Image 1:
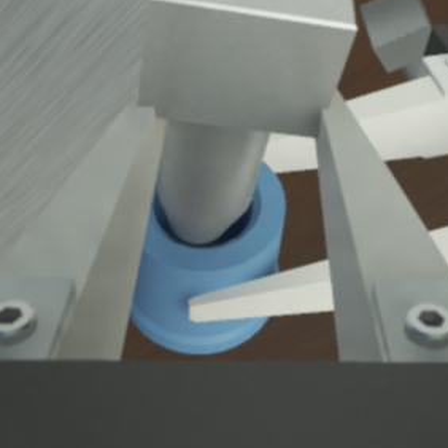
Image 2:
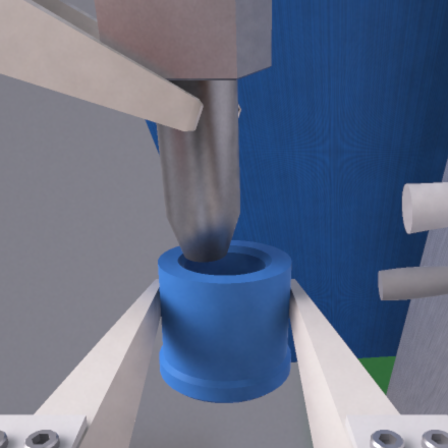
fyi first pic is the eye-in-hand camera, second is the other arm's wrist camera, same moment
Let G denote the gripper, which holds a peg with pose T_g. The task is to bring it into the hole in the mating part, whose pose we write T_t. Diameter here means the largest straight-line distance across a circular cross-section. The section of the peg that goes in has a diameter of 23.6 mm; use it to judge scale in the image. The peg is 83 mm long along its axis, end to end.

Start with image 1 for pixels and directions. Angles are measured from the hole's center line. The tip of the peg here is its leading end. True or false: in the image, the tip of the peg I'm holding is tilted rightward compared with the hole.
False
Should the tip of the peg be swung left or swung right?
It should be swung right.
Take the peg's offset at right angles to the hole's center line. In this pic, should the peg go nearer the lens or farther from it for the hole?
Farther
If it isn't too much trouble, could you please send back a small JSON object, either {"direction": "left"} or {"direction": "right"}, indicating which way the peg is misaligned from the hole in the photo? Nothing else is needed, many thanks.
{"direction": "left"}
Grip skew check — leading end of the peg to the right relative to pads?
no
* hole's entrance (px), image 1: [203, 200]
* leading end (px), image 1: [197, 220]
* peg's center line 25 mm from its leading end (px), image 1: [211, 156]
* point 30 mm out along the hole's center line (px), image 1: [207, 122]
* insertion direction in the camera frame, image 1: [-0.08, 0.71, 0.70]
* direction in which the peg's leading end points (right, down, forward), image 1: [-0.19, 0.70, 0.69]
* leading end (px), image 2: [205, 252]
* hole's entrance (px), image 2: [224, 259]
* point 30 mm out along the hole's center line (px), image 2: [224, 163]
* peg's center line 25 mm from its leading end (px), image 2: [201, 177]
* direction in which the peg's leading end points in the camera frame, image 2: [0.03, 0.87, 0.49]
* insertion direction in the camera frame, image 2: [0.00, 0.92, 0.40]
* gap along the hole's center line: 0.9 mm
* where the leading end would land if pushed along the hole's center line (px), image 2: [205, 255]
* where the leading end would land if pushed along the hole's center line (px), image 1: [197, 222]
